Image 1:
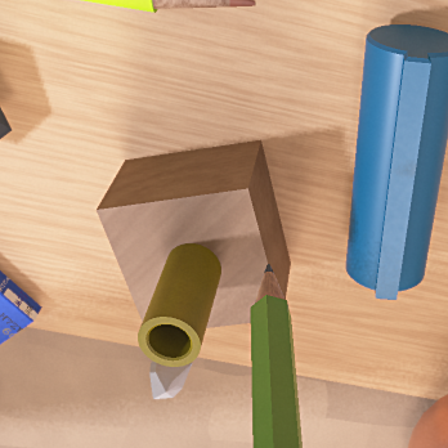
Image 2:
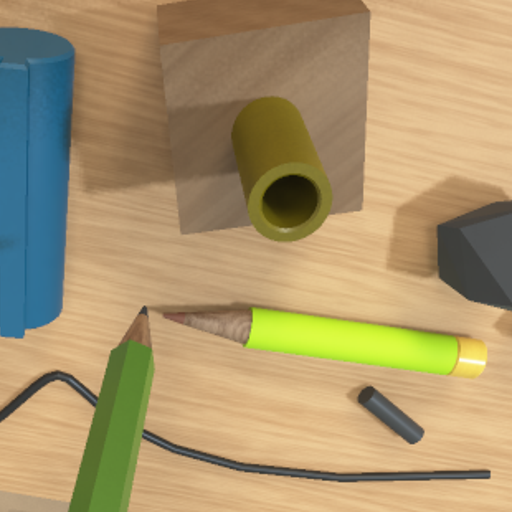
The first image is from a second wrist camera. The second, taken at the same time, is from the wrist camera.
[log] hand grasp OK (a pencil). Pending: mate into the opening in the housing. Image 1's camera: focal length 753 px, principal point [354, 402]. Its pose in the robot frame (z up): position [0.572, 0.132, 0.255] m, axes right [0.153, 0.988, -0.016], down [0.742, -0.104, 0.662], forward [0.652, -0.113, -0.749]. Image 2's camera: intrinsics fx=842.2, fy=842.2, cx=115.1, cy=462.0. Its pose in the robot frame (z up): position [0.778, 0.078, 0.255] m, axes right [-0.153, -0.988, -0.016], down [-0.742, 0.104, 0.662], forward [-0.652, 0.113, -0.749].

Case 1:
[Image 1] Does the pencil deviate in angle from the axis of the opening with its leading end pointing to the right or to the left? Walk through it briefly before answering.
Leading end at [268, 265]
50 mm back along its center line: [274, 384]
If it were straight, that would be at [245, 385]
The difference has a component of 27.9 px to the right
At about 4.58 px/mm, that's 27.9 / 4.58 = 6.1 mm
Its tail end leans asin(6.1 / 50) = 7° that way, so its leading end points to the left
Answer: left

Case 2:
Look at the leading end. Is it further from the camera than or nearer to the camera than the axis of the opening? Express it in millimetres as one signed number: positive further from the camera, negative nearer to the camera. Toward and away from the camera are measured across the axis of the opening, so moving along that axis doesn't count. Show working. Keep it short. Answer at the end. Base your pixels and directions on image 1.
Image 1: leading end at [268, 265], opening at [169, 342]
Image 2: leading end at [144, 307], opening at [290, 203]
Let g be the gap along the axis, d the offset away from image 1's camera, and s the offset to the right in image 1
s ≈ 20.8 mm
In image 1 it looks -28.0 mm out along the axis: 0.63 g + 0.77 d - 0.06 s = -28.0
In image 2 it looks 10.3 mm out along the axis: 0.44 g - 0.66 d - 0.61 s = 10.3
Solving: g = 0.1 mm, d = -34.8 mm
Answer: -34.8

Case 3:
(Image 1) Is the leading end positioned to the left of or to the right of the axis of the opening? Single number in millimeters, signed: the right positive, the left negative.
20.8
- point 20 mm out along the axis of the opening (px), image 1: [154, 386]
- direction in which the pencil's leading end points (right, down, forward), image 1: [-0.11, -0.66, 0.74]
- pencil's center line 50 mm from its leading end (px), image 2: [114, 440]
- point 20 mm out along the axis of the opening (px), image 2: [303, 246]
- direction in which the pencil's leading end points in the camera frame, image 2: [0.14, -0.65, 0.74]
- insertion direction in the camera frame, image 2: [0.02, -0.66, 0.75]
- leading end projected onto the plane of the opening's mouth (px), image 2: [144, 307]
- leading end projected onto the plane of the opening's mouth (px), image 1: [268, 265]
